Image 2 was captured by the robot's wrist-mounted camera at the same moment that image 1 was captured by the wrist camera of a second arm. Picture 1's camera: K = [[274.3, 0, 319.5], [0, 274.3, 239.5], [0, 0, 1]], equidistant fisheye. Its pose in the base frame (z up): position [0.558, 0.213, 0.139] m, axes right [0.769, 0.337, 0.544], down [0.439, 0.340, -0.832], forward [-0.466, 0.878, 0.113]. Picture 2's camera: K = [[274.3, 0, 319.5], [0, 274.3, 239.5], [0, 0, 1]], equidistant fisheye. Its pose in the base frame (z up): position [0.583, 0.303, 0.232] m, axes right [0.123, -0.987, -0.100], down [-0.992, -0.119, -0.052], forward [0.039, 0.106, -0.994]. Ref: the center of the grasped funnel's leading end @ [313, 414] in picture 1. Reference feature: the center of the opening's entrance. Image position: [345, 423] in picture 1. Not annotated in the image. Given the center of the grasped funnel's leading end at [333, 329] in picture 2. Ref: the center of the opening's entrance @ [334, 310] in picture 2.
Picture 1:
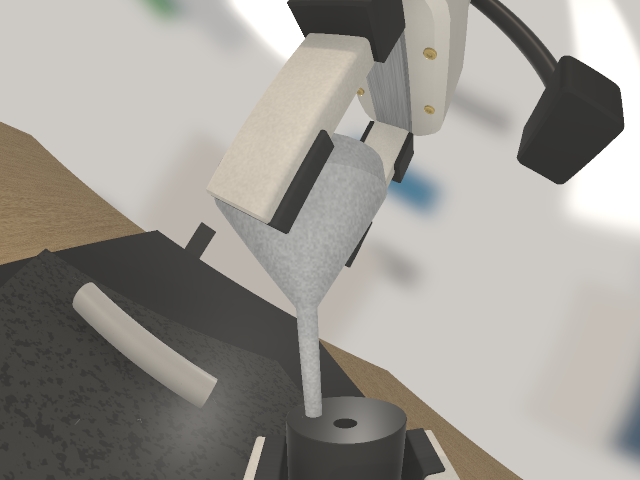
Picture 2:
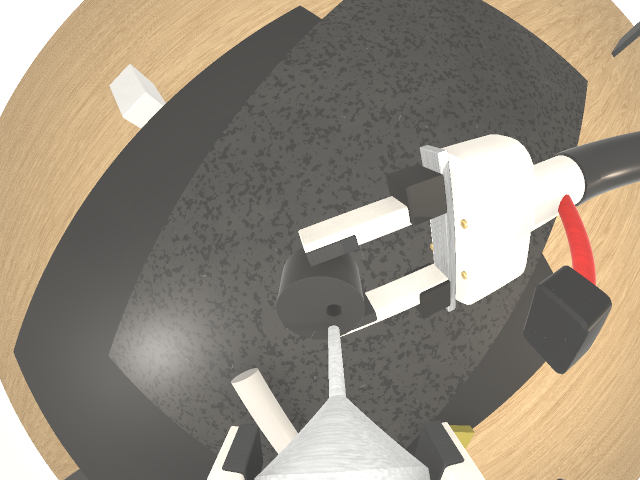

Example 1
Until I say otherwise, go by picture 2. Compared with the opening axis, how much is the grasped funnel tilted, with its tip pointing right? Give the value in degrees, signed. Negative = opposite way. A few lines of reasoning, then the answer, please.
Tip at [333, 329]
50 mm back along its center line: [338, 423]
If it were straight, that would be at [336, 420]
The difference has a component of 2.3 px right
At about 2.56 px/mm, that's 2.3 / 2.56 = 0.9 mm
Its rear end leans asin(0.9 / 50) = 1° that way, so its tip points left
So: -1
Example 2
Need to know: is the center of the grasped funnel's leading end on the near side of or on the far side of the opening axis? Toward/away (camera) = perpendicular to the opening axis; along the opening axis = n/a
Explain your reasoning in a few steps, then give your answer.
Picture 2: tip at [333, 329], opening at [334, 310]
Picture 1: tip at [313, 414], opening at [345, 423]
Let g be the gap along the axis, d the offset away from picture 2's camera, and s the offset to the right in picture 2
s ≈ -0.6 mm
In picture 2 it looks 9.5 mm out along the axis: 0.7 g + 0.71 d = 9.5
In picture 1 it looks -10.9 mm across the axis (right is positive): -0.99 d - 0.14 s = -10.9
Solving: g = 2.3 mm, d = 11.1 mm
So: far side
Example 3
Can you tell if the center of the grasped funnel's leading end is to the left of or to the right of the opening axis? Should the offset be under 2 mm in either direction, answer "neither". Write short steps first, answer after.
Tip at [333, 329], opening at [334, 310]
Gap along the axis ≈ 2.4 mm
Pushed straight in, it lands at [333, 325]
Its miss has a component of 1.2 px left
Scale that way ≈ 2.01 px/mm
Offset = 1.2 / 2.01 = 0.6 mm
So: neither
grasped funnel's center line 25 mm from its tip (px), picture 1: [309, 347]
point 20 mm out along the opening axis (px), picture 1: [346, 369]
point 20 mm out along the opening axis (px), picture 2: [335, 342]
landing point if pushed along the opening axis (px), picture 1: [313, 420]
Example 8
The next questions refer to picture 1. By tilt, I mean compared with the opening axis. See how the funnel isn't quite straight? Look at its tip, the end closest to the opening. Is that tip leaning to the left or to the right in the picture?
Right
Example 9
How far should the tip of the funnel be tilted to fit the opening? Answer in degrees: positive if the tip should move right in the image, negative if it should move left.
-3°
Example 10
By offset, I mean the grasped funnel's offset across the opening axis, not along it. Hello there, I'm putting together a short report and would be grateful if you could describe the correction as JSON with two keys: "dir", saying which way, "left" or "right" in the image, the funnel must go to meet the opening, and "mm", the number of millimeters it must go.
{"dir": "right", "mm": 10.7}
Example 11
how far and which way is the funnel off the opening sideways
10.7 mm left
